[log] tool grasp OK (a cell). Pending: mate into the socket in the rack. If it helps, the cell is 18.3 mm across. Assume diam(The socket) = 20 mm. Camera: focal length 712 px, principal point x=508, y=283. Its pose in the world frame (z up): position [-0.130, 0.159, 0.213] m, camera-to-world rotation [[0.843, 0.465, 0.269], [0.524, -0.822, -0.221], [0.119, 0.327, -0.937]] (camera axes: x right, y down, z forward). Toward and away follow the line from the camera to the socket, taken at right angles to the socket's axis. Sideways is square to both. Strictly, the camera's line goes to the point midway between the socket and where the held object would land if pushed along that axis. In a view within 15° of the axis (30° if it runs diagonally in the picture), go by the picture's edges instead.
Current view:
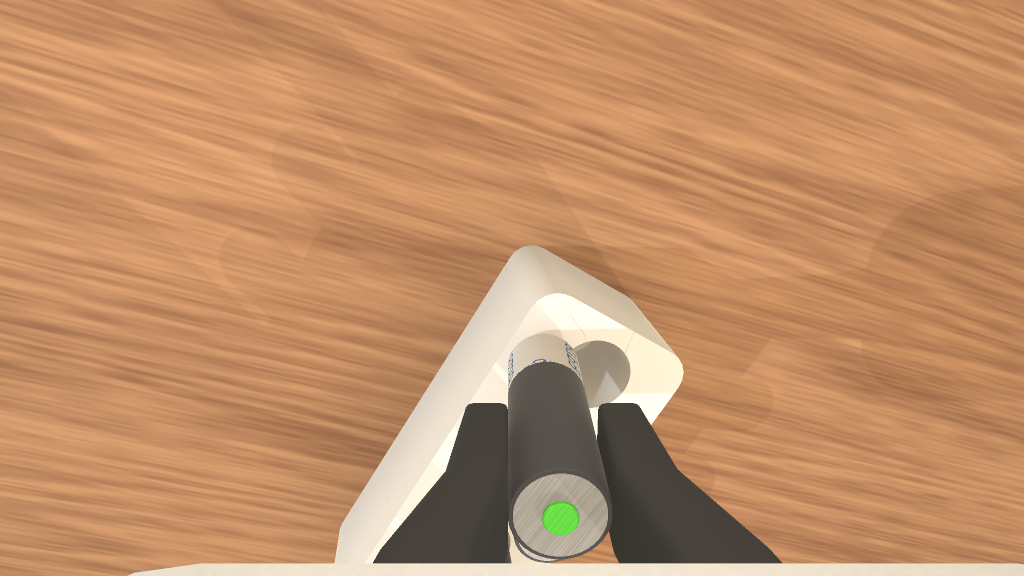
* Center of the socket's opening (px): x=594, y=374
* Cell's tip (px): x=542, y=366
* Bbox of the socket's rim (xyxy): [557, 340, 630, 407]
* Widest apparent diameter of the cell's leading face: 70 px
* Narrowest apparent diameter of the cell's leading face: 64 px
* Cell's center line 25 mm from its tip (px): x=548, y=410
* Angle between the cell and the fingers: 2°
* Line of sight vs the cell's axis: 23°
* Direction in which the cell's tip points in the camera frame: [0.00, -0.29, 0.96]
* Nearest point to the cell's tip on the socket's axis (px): x=596, y=379
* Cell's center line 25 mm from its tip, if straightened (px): x=561, y=414
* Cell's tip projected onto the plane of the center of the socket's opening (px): x=541, y=361
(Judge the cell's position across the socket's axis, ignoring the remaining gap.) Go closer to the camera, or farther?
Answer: Farther.
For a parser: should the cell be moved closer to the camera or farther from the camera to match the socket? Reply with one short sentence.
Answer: It should be moved farther from the camera.
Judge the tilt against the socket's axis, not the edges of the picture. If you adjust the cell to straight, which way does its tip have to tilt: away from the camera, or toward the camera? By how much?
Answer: Toward the camera, 5 degrees
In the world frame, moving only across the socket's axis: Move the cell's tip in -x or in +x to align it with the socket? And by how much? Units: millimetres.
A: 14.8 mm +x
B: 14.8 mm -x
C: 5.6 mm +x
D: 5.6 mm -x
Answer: A
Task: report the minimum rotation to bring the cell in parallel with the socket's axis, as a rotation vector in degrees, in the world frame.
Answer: [-1, 7, 0]
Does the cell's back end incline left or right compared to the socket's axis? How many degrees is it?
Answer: 5° left
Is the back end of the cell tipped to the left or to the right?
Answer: left
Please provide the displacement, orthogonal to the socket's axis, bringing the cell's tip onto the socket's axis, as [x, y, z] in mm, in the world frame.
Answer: [14.8, 3.6, 0.0]
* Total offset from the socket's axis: 15.2 mm
